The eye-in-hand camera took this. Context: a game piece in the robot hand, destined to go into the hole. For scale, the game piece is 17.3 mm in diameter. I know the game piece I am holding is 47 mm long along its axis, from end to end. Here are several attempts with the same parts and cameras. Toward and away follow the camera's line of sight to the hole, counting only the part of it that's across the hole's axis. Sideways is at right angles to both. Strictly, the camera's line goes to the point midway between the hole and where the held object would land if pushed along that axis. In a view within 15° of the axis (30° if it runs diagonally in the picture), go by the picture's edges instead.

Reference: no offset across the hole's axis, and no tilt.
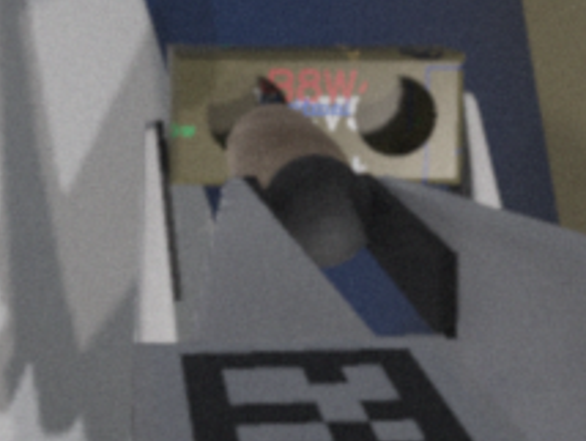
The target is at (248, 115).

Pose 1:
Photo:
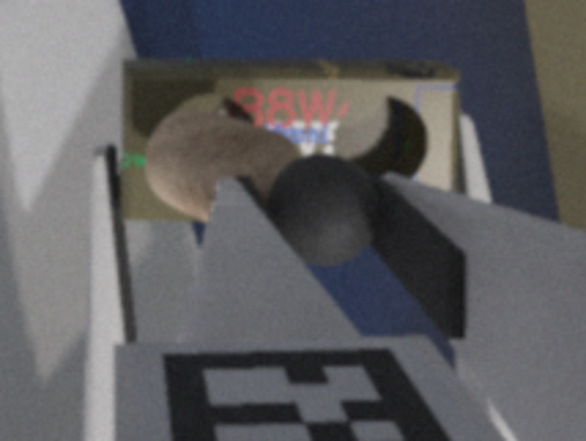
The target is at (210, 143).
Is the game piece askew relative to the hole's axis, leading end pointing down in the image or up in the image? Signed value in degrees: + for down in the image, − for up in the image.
1
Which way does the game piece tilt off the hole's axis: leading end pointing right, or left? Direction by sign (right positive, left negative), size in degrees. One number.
-25
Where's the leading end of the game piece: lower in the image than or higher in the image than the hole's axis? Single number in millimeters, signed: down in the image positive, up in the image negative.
0
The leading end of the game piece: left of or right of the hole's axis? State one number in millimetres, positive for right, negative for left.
-5
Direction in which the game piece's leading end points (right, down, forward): [-0.46, -0.05, 0.89]

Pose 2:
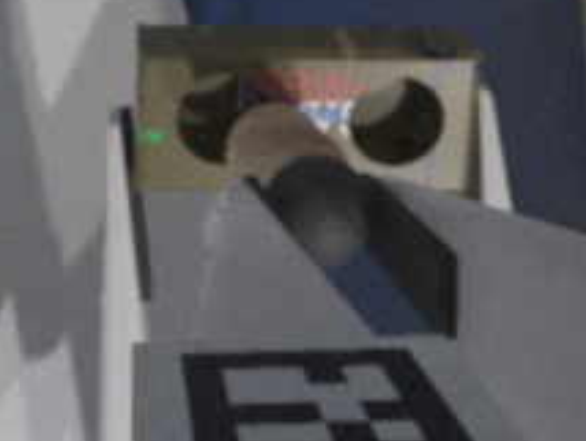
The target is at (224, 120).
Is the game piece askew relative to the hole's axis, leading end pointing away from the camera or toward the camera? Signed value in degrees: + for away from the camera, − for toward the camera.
11
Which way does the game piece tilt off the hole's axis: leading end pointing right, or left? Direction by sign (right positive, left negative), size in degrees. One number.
-5
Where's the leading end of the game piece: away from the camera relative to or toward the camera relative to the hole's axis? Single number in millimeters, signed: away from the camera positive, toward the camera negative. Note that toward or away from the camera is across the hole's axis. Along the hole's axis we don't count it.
5
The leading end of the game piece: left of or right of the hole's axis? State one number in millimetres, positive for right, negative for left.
7
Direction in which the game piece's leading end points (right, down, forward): [-0.05, -0.06, 1.00]

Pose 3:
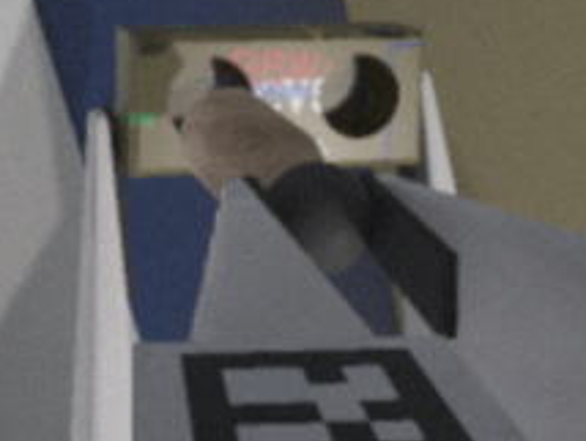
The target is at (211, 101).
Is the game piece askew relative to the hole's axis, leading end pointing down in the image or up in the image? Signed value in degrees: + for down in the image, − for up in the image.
-5
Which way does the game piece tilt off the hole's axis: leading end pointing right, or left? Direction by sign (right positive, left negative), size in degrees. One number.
-2
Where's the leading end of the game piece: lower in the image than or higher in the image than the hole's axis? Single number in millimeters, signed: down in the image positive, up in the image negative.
1
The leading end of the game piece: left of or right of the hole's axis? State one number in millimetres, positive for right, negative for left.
-4
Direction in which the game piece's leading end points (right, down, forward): [-0.27, -0.17, 0.95]

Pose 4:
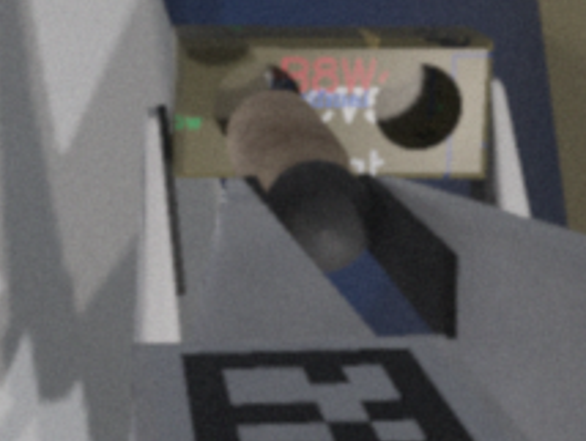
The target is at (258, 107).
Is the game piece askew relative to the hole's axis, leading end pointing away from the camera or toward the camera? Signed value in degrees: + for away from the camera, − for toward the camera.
0
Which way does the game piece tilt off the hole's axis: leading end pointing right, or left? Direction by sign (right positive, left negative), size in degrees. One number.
0
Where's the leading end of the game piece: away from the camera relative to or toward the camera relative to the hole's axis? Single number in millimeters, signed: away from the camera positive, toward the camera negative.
0
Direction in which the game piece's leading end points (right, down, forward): [-0.05, -0.15, 0.99]

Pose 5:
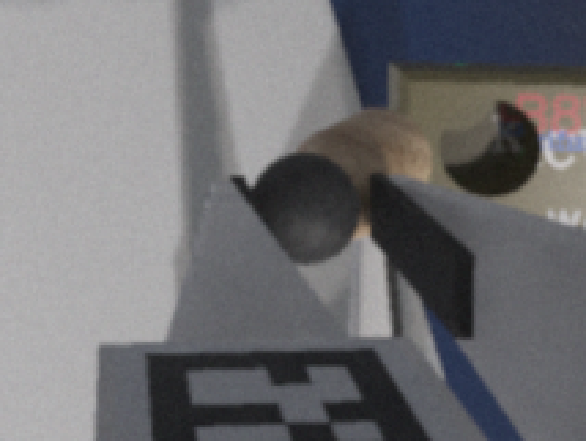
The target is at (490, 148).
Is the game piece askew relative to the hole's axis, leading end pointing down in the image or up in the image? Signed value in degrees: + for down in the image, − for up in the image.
0
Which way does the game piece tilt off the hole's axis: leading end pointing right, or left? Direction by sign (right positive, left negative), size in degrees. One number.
22
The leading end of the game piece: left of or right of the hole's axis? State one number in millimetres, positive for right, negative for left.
-20
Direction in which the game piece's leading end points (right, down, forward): [0.46, -0.05, 0.88]

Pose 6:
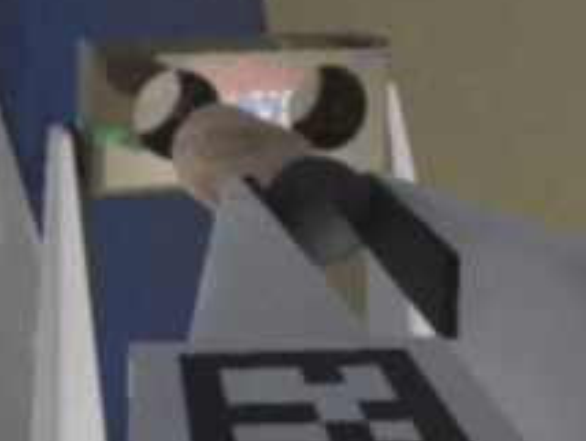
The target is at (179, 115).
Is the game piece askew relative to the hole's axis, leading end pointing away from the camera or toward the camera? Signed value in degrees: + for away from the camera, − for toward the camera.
0
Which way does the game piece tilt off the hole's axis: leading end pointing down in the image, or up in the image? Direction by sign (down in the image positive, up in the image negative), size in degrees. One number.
0
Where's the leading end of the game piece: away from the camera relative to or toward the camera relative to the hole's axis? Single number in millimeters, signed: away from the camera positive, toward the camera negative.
2
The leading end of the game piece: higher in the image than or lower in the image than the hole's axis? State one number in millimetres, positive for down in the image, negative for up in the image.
2
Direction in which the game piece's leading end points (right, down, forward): [-0.31, -0.07, 0.95]

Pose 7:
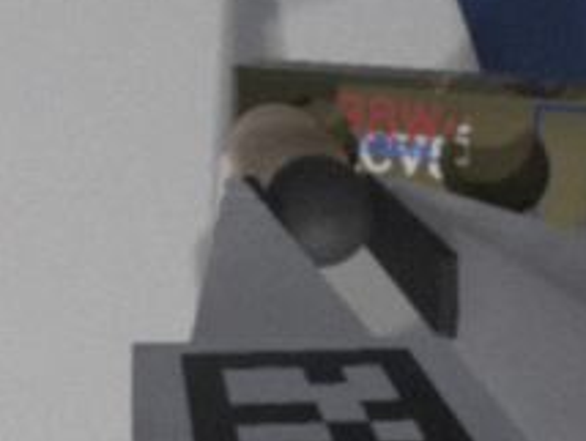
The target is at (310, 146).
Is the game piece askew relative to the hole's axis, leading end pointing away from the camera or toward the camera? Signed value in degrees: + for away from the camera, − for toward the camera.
26
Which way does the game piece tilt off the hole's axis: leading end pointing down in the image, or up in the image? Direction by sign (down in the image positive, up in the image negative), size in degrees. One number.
-15
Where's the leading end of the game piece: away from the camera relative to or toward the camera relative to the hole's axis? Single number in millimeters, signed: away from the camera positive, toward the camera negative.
4
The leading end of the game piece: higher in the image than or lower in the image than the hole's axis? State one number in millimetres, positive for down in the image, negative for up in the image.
-2
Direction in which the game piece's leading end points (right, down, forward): [-0.05, -0.06, 1.00]
